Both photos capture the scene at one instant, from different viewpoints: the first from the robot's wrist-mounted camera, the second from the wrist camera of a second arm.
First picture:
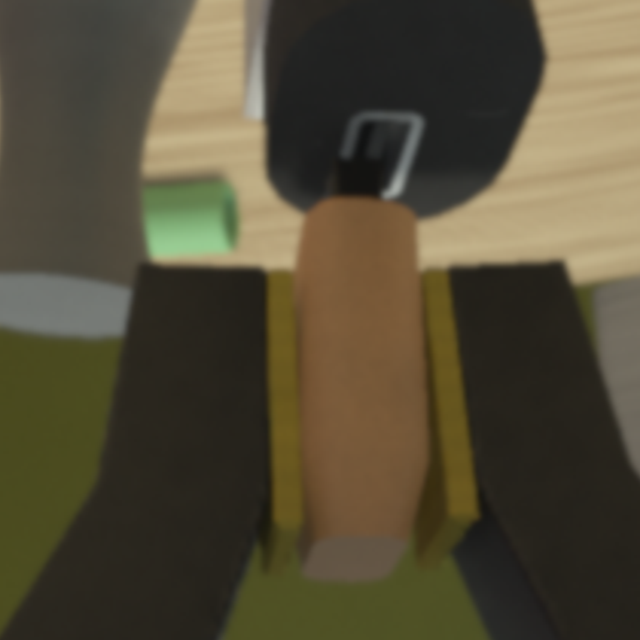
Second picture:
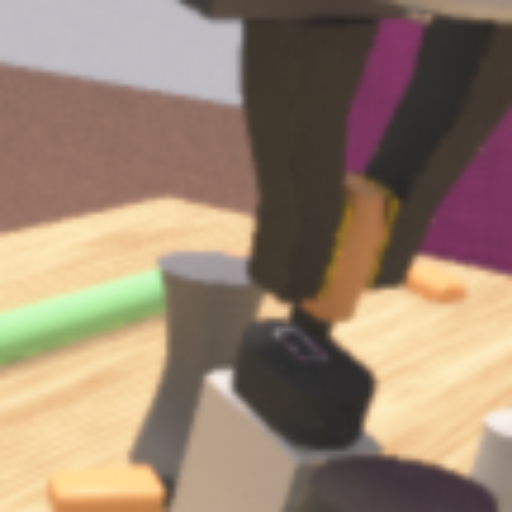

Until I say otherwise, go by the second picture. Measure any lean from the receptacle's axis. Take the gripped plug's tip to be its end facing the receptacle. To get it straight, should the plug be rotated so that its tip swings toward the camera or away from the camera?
Away from the camera
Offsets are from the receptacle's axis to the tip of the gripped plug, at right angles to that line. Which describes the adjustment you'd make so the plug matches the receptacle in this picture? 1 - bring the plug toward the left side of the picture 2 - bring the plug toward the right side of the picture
1
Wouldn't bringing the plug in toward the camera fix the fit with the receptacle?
Yes
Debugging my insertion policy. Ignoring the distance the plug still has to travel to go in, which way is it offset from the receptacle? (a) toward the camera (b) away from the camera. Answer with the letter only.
b
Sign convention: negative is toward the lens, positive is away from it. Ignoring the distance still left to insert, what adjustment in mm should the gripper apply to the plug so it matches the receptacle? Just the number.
-2.5
